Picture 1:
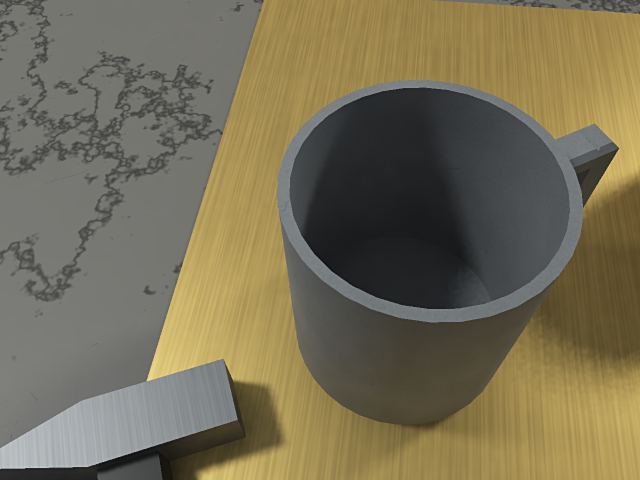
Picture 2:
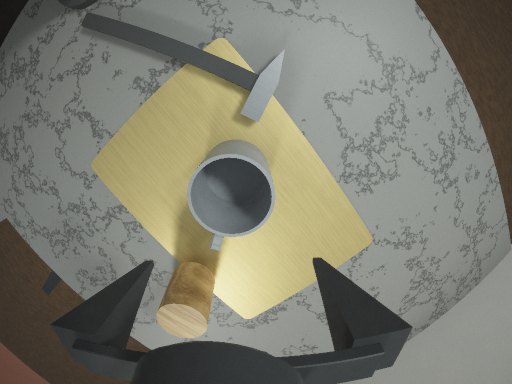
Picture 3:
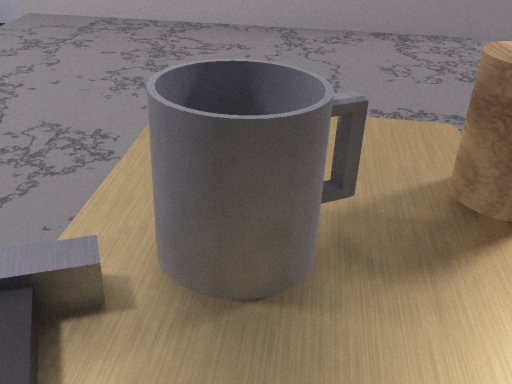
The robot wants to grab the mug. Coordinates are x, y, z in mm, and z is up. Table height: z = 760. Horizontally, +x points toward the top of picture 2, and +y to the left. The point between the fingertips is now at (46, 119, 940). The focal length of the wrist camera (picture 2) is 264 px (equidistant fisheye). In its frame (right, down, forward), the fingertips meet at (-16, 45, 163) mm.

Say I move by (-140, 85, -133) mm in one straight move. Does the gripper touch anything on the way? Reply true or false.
false
